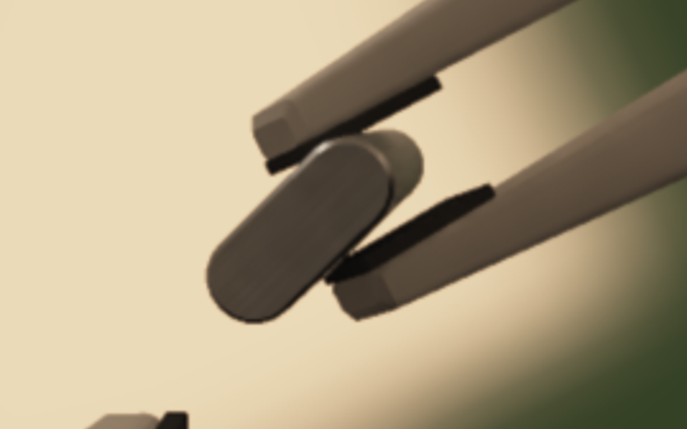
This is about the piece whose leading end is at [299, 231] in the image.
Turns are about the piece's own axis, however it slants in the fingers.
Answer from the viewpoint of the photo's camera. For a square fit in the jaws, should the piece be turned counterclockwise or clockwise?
clockwise

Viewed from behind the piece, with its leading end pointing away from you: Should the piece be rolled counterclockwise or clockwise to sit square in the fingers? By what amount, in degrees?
counterclockwise, 18 degrees

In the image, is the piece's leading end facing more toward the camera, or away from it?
toward

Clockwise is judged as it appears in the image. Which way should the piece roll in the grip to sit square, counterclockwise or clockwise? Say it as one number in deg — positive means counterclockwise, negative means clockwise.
-18

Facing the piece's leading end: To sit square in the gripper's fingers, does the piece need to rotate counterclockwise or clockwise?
clockwise
